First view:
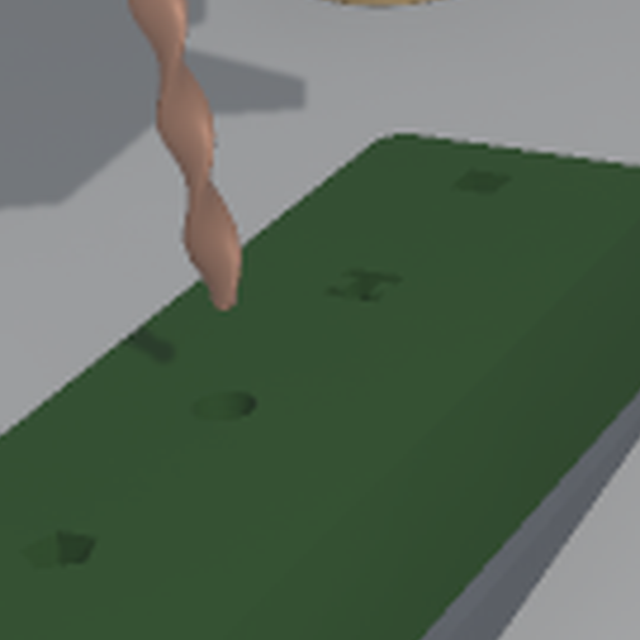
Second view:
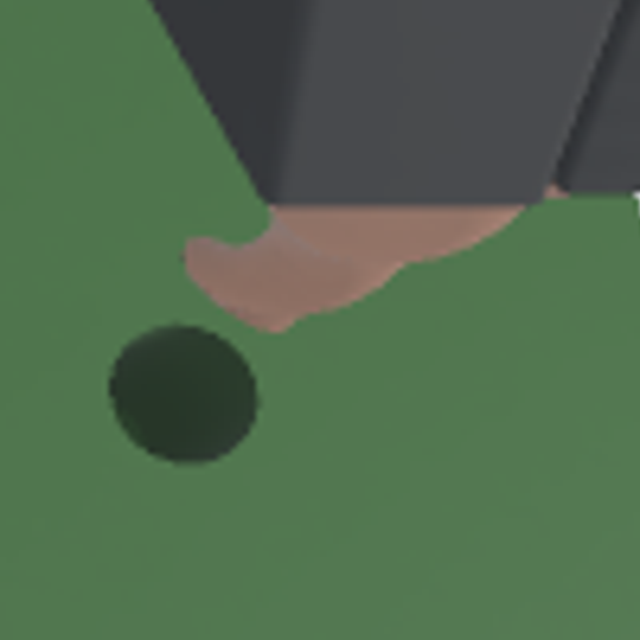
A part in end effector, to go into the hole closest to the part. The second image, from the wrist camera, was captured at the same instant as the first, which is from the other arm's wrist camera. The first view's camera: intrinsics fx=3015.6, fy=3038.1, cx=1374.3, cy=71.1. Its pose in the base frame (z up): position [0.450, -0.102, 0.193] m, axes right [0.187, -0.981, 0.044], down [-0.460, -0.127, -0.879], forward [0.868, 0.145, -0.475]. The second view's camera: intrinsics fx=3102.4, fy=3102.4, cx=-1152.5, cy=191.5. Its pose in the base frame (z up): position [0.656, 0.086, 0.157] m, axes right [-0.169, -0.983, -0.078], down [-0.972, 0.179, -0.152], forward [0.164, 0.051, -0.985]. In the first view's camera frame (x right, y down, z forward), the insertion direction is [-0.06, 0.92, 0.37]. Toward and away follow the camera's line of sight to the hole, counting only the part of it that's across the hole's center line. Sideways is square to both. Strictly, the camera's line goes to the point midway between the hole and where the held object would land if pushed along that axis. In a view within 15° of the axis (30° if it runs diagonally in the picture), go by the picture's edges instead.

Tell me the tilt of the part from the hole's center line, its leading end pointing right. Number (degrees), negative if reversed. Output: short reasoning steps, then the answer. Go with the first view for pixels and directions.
Leading end at (224, 298)
20 mm back along its center line: (180, 102)
If it were straight, that would be at (207, 97)
The difference has a component of 27.2 px left
At about 11.92 px/mm, that's 27.2 / 11.92 = 2.3 mm
Its rear end leans asin(2.3 / 20) = 7° that way, so its leading end points right
Answer: +7
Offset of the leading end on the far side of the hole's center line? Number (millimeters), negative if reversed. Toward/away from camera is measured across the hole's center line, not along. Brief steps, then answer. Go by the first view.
The first view: leading end at (224, 298), hole at (224, 406)
The second view: leading end at (237, 284), hole at (183, 394)
Let g be the gap along the axis, d the offset away from the first view's camera, and s the offset to the right in the first view
s ≈ 0.8 mm
In the first view it looks 9.9 mm out along the axis: 0.88 g + 0.47 d = 9.9
In the second view it looks -2.3 mm across the axis (down is positive): -0.98 d - 0.18 s = -2.3
Solving: g = 10.1 mm, d = 2.2 mm
Answer: +2.2
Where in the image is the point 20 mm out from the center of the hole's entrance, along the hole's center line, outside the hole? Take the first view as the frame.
(206, 210)
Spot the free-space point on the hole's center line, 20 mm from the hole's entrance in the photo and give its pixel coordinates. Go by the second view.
(367, 279)
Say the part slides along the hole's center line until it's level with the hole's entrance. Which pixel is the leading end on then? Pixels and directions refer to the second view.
(156, 340)
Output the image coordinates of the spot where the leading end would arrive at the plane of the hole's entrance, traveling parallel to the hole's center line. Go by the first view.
(232, 394)
